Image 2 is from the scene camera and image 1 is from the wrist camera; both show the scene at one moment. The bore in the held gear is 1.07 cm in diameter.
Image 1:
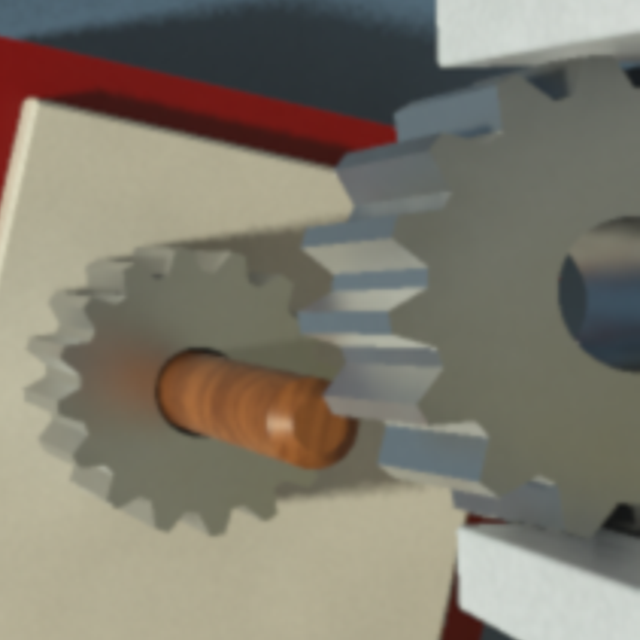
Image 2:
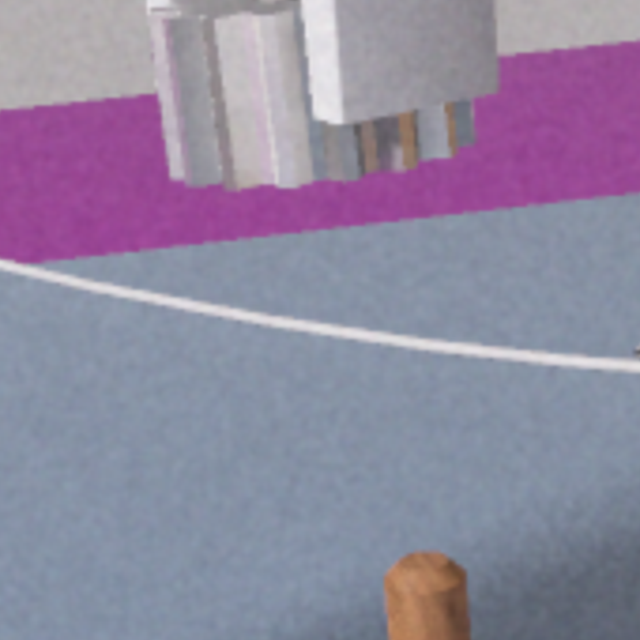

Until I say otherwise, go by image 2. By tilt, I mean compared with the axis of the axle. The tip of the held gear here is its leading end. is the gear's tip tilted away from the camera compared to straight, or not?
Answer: no
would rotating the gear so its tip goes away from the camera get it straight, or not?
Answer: yes
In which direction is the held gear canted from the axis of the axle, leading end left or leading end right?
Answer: Right
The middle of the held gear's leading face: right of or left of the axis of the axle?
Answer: Left
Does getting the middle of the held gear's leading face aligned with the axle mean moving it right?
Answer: Yes
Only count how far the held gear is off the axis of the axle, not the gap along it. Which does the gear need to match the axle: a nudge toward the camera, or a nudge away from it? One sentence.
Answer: It needs a nudge toward the camera.
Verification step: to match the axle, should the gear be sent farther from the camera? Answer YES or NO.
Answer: NO
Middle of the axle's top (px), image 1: (319, 425)
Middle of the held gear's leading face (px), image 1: (517, 298)
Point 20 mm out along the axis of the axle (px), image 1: (403, 448)
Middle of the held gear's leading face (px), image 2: (323, 155)
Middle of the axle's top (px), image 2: (423, 560)
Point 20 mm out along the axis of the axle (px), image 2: (409, 390)
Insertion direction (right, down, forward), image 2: [0.08, 0.94, 0.33]
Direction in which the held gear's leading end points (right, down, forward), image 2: [0.12, 0.95, 0.29]
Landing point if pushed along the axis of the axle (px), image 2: (358, 524)
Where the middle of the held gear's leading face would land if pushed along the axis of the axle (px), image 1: (308, 280)
